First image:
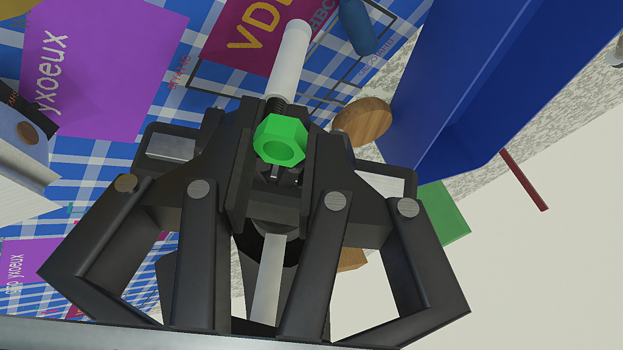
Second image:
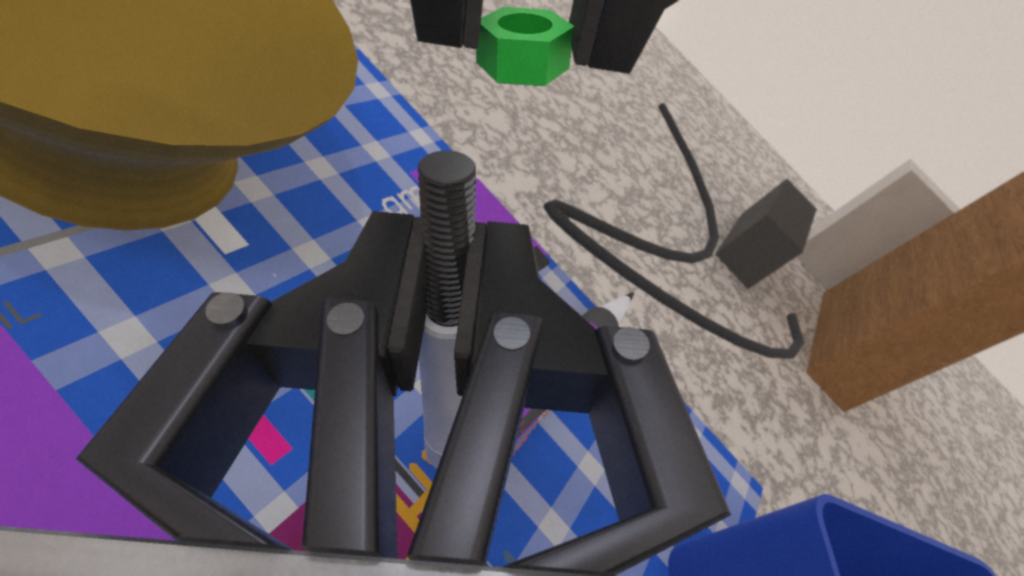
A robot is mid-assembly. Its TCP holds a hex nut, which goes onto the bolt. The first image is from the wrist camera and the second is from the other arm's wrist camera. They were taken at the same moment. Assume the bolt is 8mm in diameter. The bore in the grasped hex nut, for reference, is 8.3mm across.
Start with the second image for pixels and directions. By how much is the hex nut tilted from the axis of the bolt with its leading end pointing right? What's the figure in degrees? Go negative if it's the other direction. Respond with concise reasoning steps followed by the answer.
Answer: Leading end at (522, 67)
10 mm back along its center line: (526, 0)
If it were straight, that would be at (528, 0)
The difference has a component of 1.7 px left
At about 6.83 px/mm, that's 1.7 / 6.83 = 0.2 mm
Its tail end leans asin(0.2 / 10) = 1° that way, so its leading end points right
Final answer: 1

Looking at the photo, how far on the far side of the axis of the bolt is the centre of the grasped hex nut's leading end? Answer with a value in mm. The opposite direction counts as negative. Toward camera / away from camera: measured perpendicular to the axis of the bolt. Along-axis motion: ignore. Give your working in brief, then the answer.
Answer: The second image: leading end at (522, 67), bolt at (447, 165)
The first image: leading end at (284, 131), bolt at (258, 165)
Let g be the gap along the axis, d the offset away from the second image's camera, and s the offset to the right in the second image
s ≈ 10.3 mm
In the second image it looks 15.2 mm out along the axis: 0.84 g + 0.55 d - 0.04 s = 15.2
In the first image it looks -10.7 mm out along the axis: 0.85 g - 0.51 d - 0.13 s = -10.7
Solving: g = 3.1 mm, d = 23.6 mm
Final answer: 23.6

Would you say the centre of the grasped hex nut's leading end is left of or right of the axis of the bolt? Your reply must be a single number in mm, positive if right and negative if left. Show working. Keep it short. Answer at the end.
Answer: Leading end at (522, 67), bolt at (447, 165)
Gap along the axis ≈ 3.2 mm
Pushed straight on, it lands at (521, 87)
Its miss has a component of 70.0 px right
Scale that way ≈ 6.79 px/mm
Offset = 70.0 / 6.79 = 10.3 mm
Final answer: 10.3

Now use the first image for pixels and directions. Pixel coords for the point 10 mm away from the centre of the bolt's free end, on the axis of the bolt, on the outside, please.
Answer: (251, 190)

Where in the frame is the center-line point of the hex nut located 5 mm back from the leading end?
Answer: (280, 145)

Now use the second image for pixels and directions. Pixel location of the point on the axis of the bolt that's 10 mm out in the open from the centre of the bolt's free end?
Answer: (445, 93)

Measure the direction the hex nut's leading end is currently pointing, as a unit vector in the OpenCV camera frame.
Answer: [-0.04, 0.71, 0.71]

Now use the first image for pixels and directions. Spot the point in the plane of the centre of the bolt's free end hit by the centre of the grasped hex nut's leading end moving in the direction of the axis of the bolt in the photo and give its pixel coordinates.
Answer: (286, 122)
